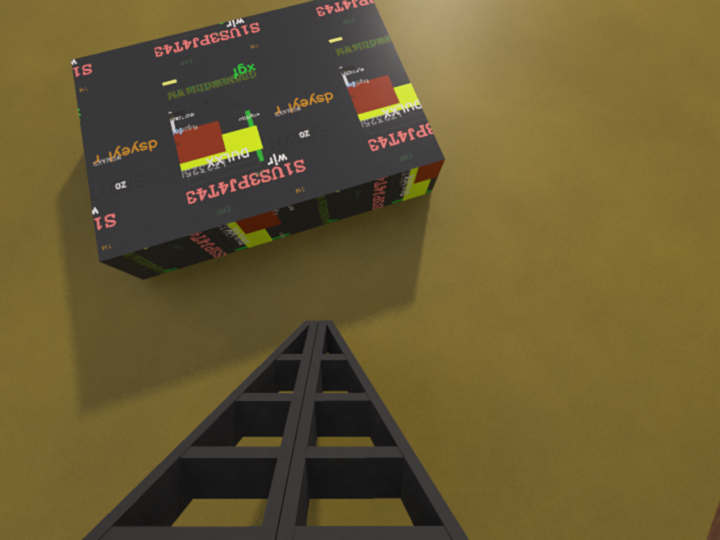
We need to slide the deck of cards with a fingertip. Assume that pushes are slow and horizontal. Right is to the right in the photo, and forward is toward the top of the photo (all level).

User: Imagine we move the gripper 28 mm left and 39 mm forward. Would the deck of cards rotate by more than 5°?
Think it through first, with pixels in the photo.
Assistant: The push goes from (319, 334) to (225, 197).
In the photo, it goes mostly up.
The center of mass is at (258, 128). Projected to the push's height, it's at (256, 123).
The push's line passes left of the center of mass.
Pushing up, left of the center of mass, turns it clockwise.
Answer: Yes
